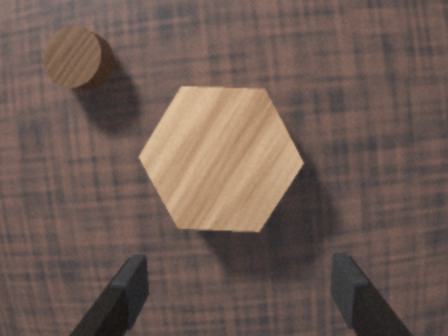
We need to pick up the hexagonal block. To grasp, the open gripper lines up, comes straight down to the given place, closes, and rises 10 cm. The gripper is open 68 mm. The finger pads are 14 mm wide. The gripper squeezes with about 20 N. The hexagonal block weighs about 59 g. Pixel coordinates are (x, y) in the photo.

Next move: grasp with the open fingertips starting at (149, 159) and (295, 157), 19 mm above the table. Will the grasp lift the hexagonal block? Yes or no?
No
